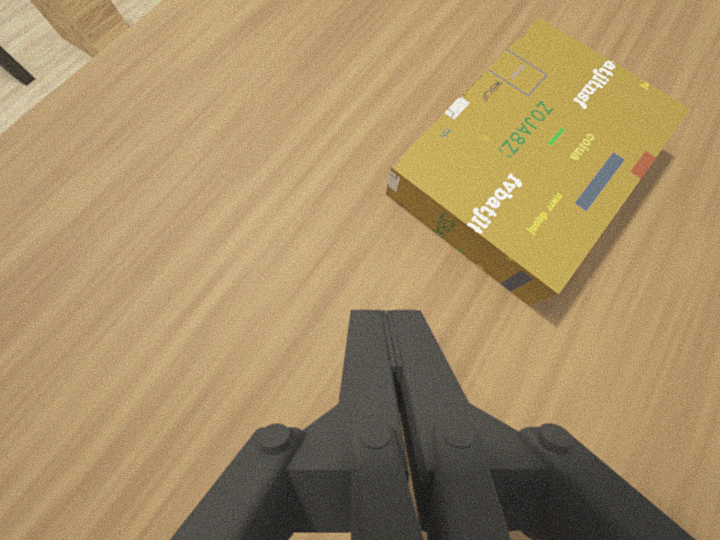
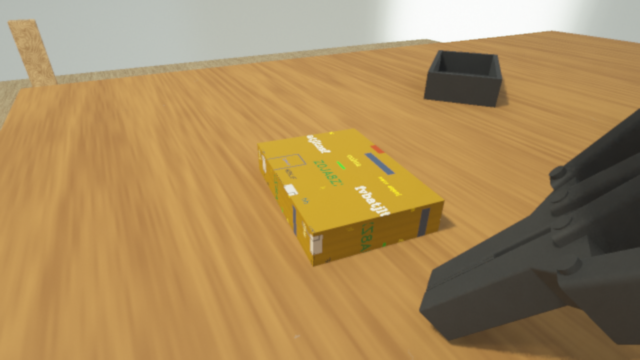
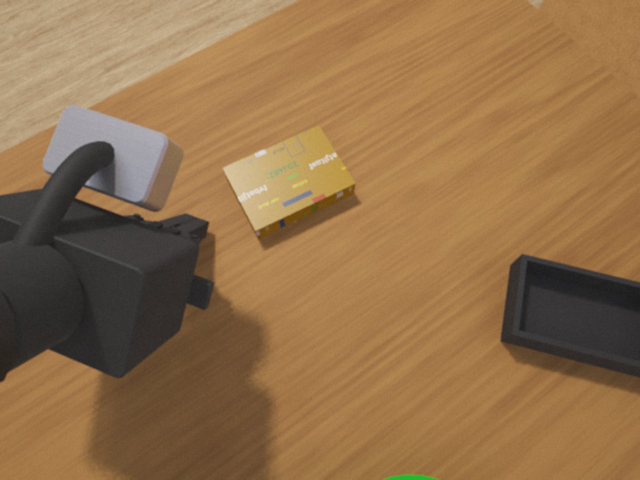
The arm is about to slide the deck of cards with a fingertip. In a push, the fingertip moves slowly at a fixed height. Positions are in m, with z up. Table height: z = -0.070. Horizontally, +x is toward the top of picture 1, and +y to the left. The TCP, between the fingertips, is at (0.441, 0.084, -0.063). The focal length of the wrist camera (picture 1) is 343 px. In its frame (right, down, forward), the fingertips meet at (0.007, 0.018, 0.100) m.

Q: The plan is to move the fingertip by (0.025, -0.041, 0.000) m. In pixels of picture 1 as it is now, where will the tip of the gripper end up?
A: (512, 251)

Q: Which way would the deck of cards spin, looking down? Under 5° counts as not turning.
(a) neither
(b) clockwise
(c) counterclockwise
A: c
